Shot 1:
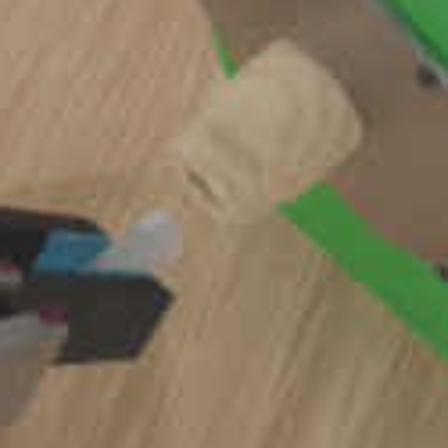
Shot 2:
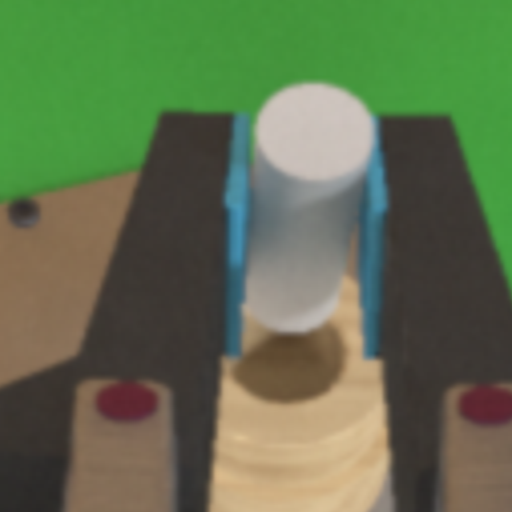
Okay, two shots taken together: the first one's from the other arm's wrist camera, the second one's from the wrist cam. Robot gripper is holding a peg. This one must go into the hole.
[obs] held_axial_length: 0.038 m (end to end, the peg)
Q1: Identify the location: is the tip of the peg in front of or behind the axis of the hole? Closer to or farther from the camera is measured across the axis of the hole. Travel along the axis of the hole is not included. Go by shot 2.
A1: Behind
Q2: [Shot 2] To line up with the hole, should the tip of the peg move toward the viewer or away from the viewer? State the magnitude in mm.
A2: Toward, 2.9 mm
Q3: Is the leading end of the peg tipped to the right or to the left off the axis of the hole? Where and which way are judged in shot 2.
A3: Left
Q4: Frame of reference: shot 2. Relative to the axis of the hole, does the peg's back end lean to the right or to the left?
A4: Right
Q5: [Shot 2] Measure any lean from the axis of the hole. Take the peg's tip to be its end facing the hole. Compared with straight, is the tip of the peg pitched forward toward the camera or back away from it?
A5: The tip is pitched back away from the camera.
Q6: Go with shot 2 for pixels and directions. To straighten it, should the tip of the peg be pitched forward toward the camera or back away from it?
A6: The tip should be pitched forward toward the camera.
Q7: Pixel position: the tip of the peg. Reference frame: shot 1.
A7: (171, 228)
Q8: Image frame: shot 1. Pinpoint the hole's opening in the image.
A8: (203, 191)
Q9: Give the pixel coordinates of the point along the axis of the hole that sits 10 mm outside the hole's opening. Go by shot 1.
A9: (171, 219)
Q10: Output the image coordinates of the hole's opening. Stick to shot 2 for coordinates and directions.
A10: (285, 350)
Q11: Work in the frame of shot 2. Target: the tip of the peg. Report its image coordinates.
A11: (290, 290)
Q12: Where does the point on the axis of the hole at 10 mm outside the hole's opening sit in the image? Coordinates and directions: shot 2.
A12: (288, 314)
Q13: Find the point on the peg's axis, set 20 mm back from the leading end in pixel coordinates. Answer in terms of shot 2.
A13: (302, 214)
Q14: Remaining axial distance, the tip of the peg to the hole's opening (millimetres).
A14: 11.0 mm
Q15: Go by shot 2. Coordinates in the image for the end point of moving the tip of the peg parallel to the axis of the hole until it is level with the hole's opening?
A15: (287, 330)
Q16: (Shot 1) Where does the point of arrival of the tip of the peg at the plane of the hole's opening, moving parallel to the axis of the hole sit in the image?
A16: (205, 197)
